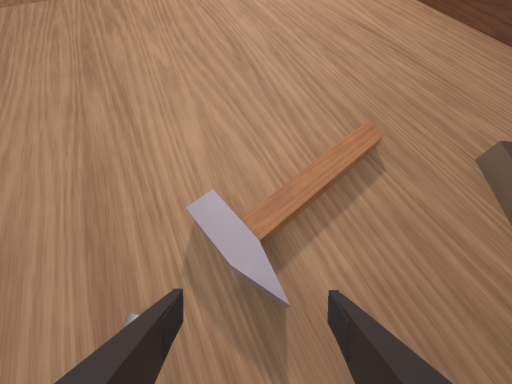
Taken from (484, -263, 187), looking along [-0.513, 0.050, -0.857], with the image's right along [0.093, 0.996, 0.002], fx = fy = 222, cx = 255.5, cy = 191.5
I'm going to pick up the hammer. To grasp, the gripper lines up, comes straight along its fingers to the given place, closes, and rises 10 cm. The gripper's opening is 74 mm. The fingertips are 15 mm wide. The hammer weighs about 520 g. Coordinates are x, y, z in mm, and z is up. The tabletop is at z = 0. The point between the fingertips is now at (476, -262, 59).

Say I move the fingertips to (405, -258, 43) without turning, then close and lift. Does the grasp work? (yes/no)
no
